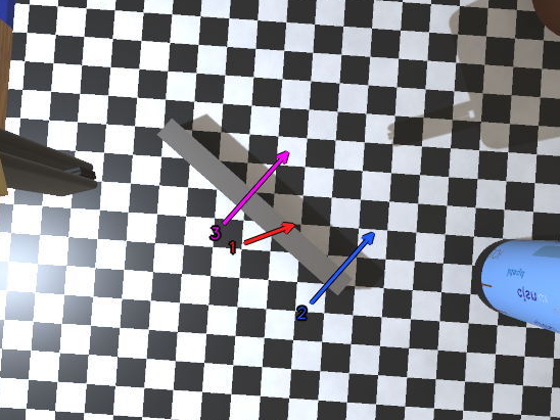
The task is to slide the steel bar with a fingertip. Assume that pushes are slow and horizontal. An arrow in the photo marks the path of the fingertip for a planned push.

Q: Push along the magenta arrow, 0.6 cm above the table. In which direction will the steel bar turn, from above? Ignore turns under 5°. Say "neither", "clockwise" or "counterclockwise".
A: clockwise
